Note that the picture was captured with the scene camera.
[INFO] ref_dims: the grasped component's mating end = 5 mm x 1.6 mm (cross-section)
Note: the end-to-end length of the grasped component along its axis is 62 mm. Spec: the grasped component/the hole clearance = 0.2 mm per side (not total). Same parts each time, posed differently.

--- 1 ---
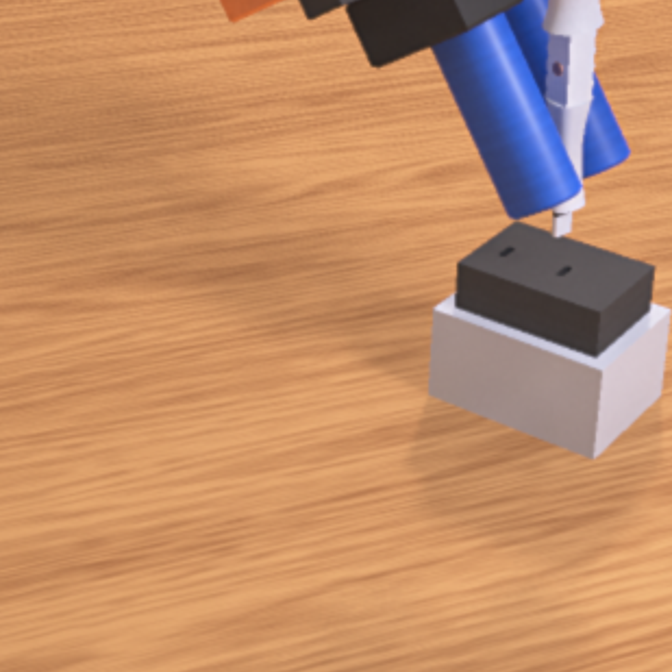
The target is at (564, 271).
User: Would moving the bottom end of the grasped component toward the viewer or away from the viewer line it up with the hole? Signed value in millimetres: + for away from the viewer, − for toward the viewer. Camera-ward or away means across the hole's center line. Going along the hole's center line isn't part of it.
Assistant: 3.0
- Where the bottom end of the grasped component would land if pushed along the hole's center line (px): (557, 276)

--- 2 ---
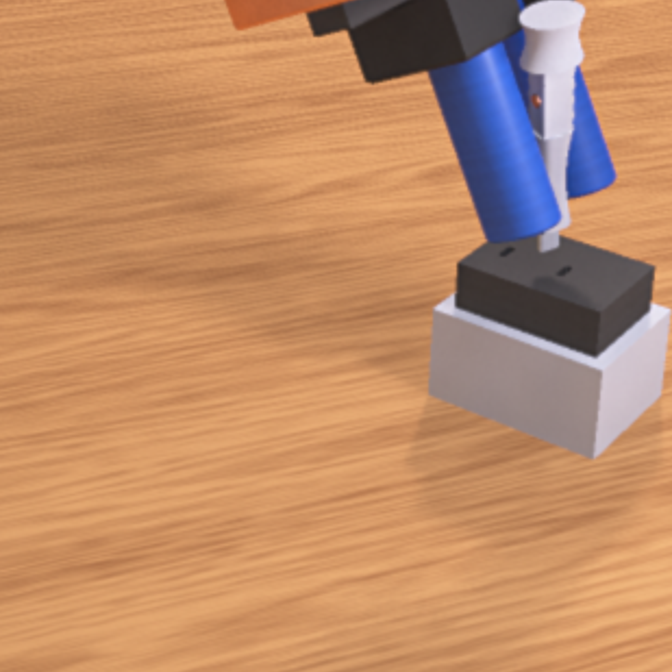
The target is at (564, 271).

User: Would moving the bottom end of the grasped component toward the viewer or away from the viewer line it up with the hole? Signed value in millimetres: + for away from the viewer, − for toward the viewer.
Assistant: -2.0
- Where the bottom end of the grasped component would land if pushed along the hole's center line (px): (547, 265)

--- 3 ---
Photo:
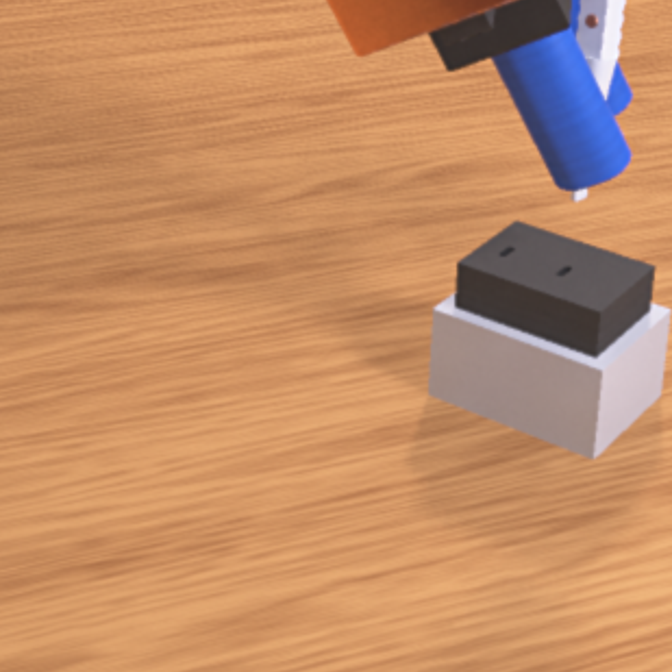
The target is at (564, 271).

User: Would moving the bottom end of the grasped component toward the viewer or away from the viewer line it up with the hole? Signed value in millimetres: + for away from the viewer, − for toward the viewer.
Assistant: -3.6
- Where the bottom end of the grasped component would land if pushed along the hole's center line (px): (572, 264)

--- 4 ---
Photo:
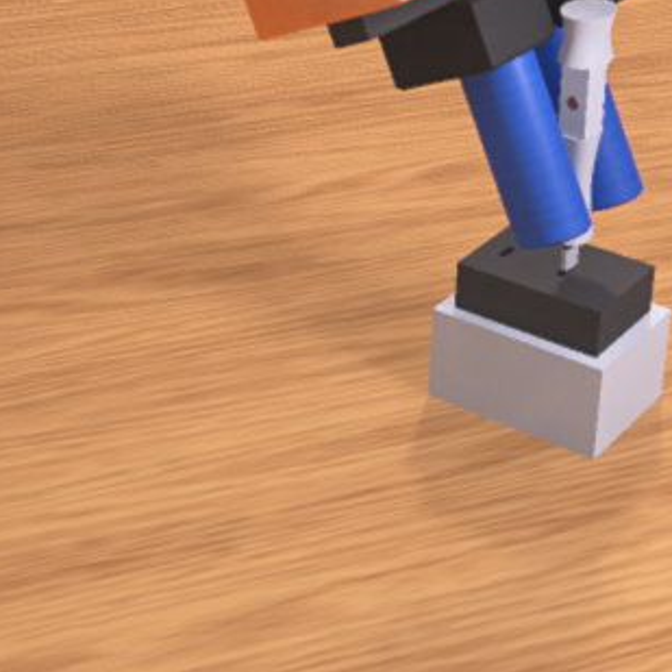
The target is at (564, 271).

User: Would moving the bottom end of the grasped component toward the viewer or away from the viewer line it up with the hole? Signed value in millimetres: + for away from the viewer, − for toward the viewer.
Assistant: 0.7
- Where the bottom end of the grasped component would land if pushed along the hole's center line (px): (568, 273)

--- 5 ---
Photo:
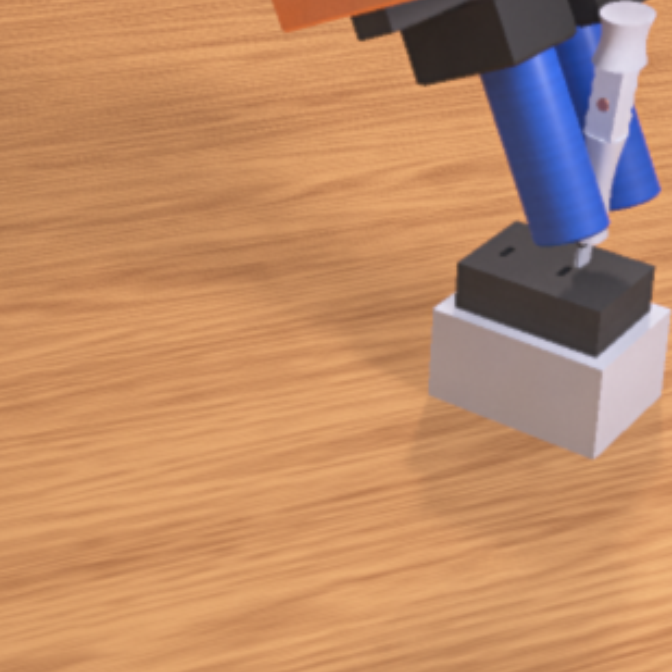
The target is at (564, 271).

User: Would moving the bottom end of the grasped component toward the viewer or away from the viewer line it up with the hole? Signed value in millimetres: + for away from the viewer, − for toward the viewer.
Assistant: -1.9
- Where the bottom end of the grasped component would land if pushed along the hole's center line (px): (580, 269)

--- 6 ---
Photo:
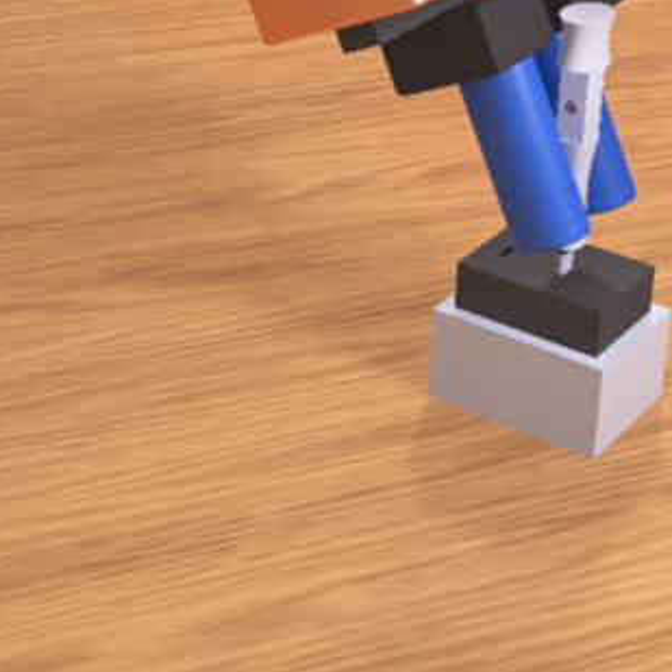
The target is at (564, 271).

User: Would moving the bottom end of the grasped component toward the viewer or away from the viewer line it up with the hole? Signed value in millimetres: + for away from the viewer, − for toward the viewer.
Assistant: 0.0
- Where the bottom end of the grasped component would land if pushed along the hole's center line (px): (564, 271)

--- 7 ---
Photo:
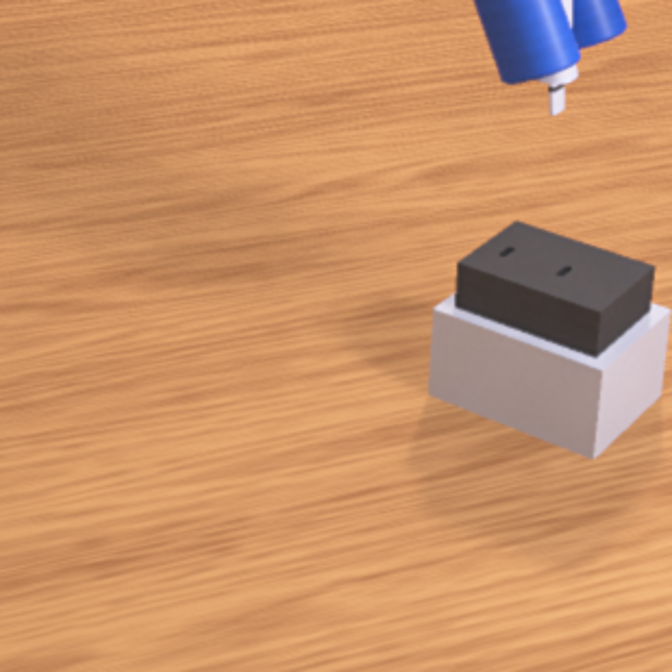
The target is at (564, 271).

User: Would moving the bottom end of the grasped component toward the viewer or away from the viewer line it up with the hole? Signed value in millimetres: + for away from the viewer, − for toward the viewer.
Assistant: 3.6
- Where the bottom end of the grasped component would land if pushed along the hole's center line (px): (542, 276)

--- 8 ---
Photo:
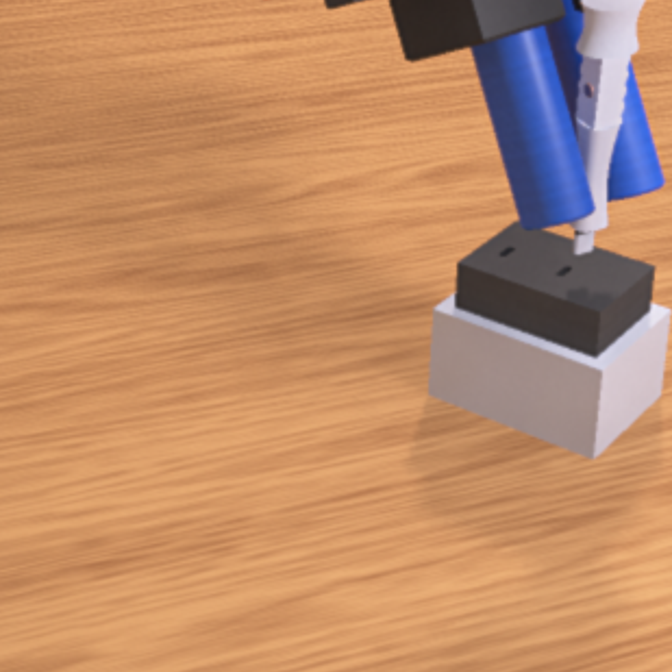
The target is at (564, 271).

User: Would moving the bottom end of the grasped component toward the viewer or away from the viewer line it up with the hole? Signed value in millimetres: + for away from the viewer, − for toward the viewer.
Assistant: 0.3
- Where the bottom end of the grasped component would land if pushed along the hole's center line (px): (580, 273)
